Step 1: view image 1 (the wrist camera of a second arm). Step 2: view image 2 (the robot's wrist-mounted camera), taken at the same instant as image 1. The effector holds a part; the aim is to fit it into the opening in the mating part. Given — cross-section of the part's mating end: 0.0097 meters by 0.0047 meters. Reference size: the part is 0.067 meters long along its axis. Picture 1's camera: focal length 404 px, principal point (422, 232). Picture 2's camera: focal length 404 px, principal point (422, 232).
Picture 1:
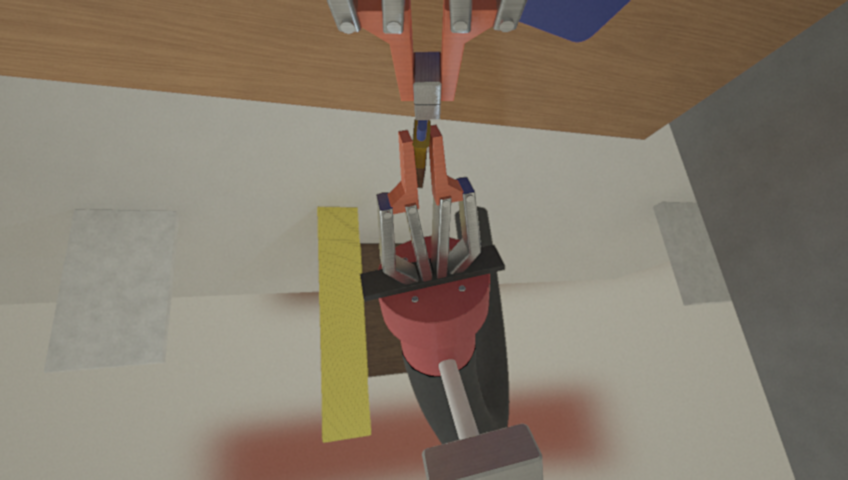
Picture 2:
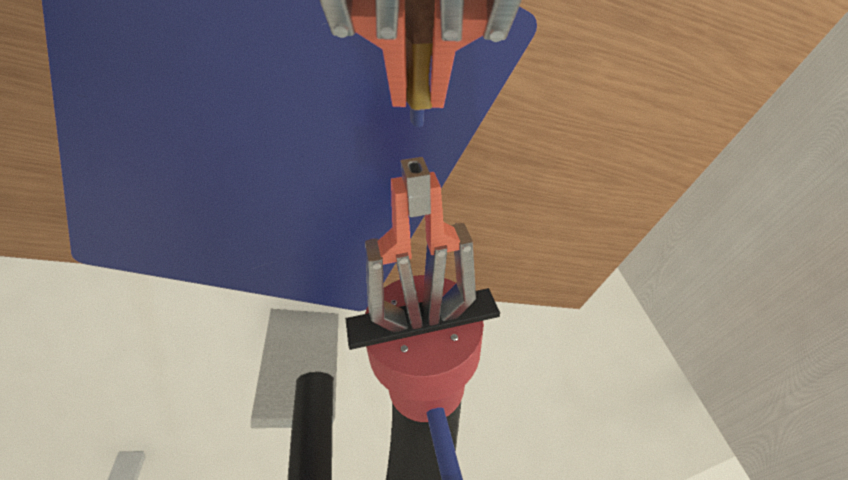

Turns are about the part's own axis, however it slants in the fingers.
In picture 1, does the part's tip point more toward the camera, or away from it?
toward
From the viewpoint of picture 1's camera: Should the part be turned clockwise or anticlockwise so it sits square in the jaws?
anticlockwise
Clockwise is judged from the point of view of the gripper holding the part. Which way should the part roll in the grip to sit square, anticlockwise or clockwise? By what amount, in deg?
17 degrees clockwise
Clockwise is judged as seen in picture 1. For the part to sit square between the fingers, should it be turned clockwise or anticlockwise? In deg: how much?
17 degrees anticlockwise
